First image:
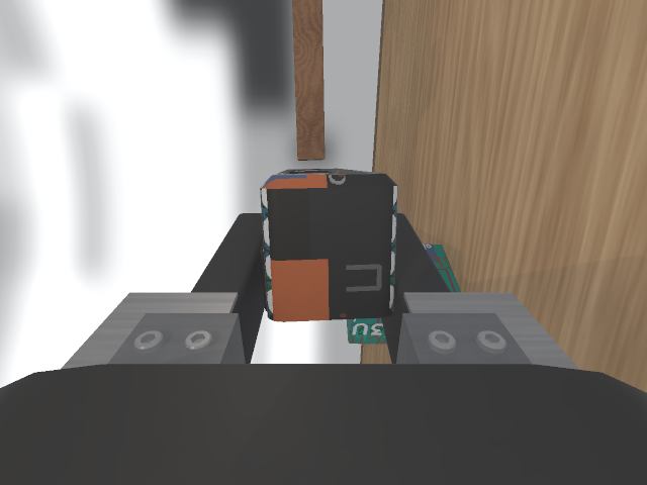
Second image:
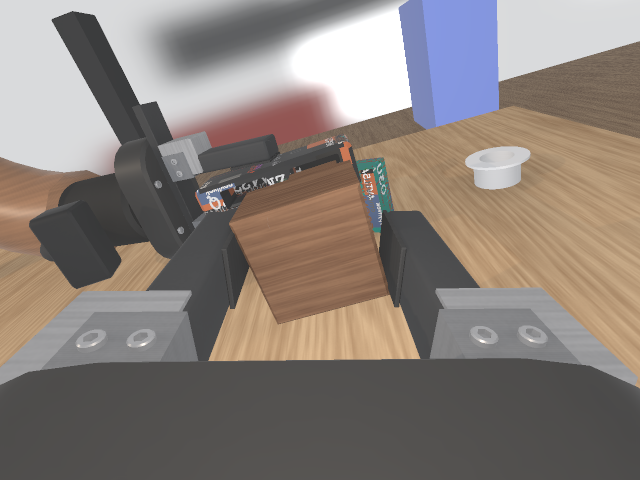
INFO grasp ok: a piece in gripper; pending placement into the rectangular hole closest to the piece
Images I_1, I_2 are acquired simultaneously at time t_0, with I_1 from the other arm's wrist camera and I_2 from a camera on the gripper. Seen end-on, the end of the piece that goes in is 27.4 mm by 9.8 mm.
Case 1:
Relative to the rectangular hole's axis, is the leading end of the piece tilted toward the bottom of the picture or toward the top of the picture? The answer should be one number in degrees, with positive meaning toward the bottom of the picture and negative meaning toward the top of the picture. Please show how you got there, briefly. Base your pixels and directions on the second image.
Leading end at [315, 175]
50 mm back along its center line: [314, 206]
If it were straight, that would be at [314, 206]
The difference has a component of 0.2 px toward the top of the picture
At about 2.2 px/mm, that's 0.2 / 2.2 = 0.1 mm
Its tail end leans asin(0.1 / 50) = 0° that way
Final answer: 0
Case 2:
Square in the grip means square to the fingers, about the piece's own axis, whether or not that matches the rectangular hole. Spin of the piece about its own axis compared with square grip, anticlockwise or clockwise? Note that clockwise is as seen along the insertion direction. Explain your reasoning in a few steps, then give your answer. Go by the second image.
Across its leading end, its midline runs from [292, 183] to [338, 168]
Square in the fingers, that would run from [290, 175] to [339, 175]
So it's rolled about 18° anticlockwise
Final answer: anticlockwise
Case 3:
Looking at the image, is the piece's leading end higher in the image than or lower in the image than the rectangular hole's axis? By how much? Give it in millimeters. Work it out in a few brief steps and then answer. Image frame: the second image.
Leading end at [315, 175], rectangular hole at [316, 170]
Gap along the axis ≈ 3.7 mm
Pushed straight in, it lands at [315, 174]
Its miss has a component of 3.1 px toward the bottom of the picture
Scale that way ≈ 1.72 px/mm
Offset = 3.1 / 1.72 = 1.8 mm
Final answer: lower, 1.8 mm
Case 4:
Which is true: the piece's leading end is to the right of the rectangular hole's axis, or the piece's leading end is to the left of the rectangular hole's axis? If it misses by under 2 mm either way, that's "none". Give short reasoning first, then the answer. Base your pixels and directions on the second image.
Leading end at [315, 175], rectangular hole at [316, 170]
Gap along the axis ≈ 3.7 mm
Pushed straight in, it lands at [315, 174]
Its miss has a component of 1.3 px to the left
Scale that way ≈ 1.75 px/mm
Offset = 1.3 / 1.75 = 0.7 mm
Final answer: none
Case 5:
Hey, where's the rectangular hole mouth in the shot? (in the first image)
[306, 169]
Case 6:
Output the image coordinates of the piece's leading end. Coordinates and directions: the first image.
[310, 159]
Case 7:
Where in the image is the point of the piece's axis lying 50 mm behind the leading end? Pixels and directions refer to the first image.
[306, 16]
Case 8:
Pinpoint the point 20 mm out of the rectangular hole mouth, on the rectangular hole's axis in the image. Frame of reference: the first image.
[305, 116]
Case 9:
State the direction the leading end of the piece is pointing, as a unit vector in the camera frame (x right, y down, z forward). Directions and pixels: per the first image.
[0.02, 0.97, 0.23]
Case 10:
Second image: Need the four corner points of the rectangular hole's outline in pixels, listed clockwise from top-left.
[288, 169], [338, 152], [343, 172], [295, 188]
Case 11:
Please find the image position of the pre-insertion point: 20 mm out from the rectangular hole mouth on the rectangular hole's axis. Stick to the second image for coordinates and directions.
[316, 180]
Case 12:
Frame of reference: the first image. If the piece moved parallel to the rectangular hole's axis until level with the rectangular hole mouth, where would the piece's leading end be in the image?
[310, 169]
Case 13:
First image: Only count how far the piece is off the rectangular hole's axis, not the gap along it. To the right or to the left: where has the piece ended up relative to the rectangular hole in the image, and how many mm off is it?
To the right, 1.5 mm
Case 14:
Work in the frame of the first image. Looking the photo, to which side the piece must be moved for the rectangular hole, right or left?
Left
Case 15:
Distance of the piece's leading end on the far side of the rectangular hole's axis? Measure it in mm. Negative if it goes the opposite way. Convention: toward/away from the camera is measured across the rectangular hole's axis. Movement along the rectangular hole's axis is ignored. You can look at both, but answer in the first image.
-1.2
